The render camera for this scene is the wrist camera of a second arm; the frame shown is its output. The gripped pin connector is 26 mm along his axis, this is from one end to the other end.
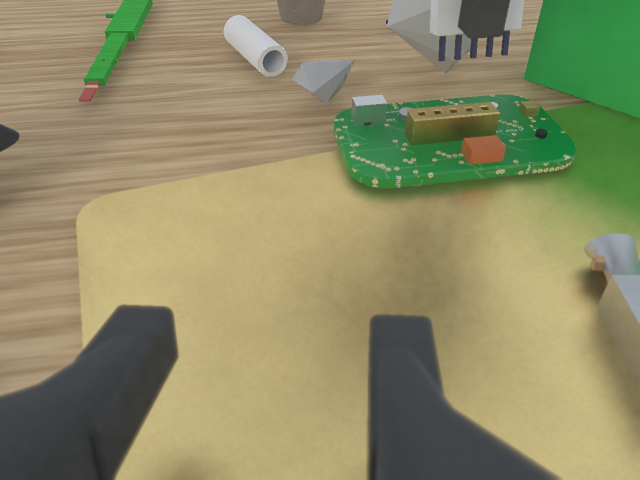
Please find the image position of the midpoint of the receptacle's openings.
(454, 110)

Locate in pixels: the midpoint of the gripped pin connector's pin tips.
(473, 57)

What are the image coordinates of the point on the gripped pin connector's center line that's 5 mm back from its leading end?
(474, 41)

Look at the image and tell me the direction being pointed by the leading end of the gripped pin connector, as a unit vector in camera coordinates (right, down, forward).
[0.05, 0.87, 0.48]

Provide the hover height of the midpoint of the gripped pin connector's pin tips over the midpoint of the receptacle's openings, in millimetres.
12.2 mm

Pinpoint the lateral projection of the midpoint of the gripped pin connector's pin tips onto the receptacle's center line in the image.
(460, 73)

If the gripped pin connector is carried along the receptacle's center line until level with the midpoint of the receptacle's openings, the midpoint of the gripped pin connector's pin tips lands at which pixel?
(466, 94)

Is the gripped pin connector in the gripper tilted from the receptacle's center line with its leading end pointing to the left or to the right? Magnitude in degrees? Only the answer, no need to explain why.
right, 6.0°

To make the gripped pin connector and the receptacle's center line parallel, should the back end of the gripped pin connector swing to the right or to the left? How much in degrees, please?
right, 6.0°

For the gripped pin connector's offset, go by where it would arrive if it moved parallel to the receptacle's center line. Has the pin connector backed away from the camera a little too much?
Yes

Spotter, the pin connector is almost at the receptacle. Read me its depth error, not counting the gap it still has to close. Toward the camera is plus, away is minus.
-11.8 mm

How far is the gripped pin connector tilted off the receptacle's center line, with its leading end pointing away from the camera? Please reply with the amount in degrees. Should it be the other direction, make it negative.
-11.0

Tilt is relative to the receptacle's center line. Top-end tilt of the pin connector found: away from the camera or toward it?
The top end is tilted 11.0° away from the camera.
